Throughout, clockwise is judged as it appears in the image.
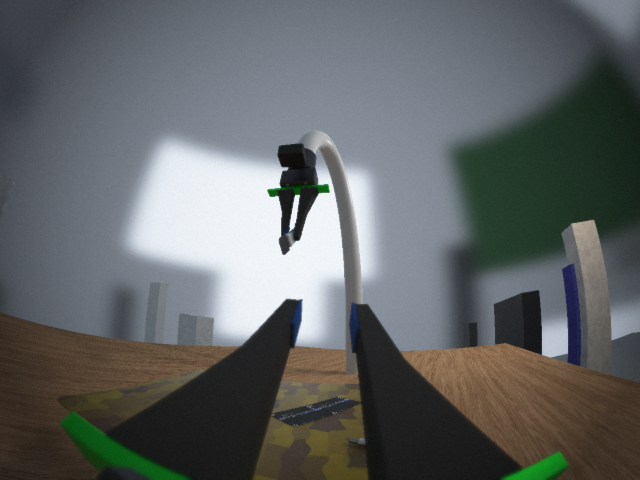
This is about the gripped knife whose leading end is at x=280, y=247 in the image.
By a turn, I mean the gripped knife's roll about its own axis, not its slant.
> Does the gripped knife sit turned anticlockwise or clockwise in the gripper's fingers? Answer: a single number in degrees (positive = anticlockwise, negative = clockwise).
11
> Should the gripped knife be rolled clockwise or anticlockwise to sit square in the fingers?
clockwise
